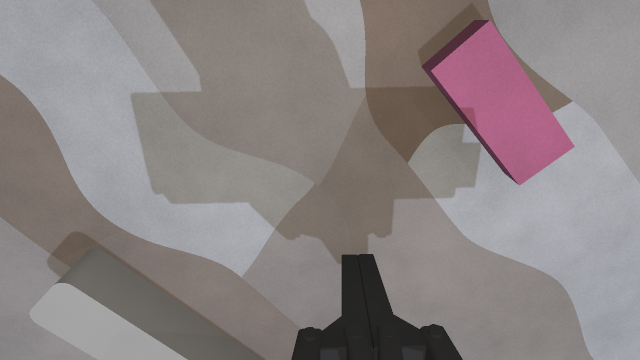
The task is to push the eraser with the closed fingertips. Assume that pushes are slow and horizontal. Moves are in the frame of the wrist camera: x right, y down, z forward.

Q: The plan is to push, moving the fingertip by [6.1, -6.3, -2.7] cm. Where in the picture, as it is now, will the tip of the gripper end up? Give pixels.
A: [526, 117]

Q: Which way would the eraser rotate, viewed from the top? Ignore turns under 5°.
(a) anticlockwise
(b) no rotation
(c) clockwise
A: a

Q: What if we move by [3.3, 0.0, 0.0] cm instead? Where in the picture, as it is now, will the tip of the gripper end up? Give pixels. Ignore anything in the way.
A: [430, 267]

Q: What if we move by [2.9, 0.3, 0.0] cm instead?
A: [421, 274]
